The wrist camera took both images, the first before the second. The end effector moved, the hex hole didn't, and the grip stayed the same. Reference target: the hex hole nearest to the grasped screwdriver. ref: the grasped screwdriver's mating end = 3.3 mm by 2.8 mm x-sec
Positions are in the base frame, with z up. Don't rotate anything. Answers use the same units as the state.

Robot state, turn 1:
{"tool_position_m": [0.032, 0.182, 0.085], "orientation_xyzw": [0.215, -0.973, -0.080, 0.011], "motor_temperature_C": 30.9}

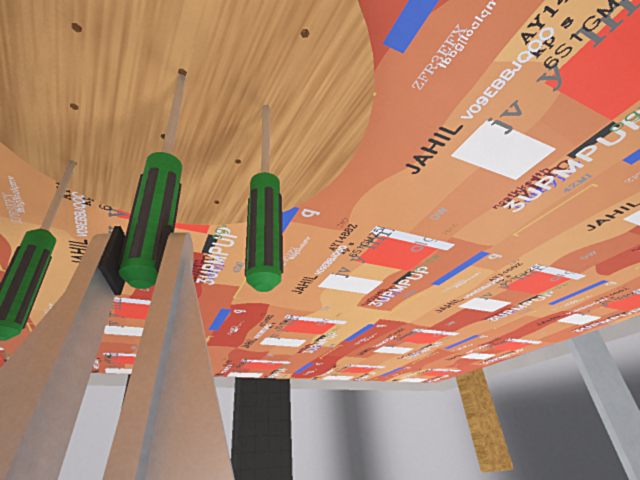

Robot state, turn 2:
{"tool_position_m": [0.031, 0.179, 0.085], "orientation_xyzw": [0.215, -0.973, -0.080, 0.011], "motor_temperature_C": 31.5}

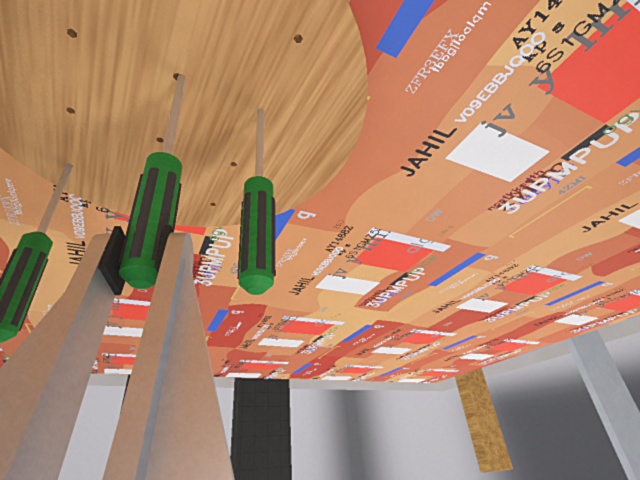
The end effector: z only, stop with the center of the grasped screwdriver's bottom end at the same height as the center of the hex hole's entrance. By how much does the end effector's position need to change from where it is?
[0.000, 0.000, 0.000]

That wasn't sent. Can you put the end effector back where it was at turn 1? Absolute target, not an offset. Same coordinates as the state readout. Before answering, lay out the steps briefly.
Now at [0.031, 0.179, 0.085]
Move by [0.001, 0.003, 0.000]
x: 0.031 + 0.001 = 0.032
y: 0.179 + 0.003 = 0.182
z: 0.085 + 0.000 = 0.085
Final answer: [0.032, 0.182, 0.085]

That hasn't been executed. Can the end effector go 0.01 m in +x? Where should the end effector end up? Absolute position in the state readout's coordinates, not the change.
[0.041, 0.179, 0.085]
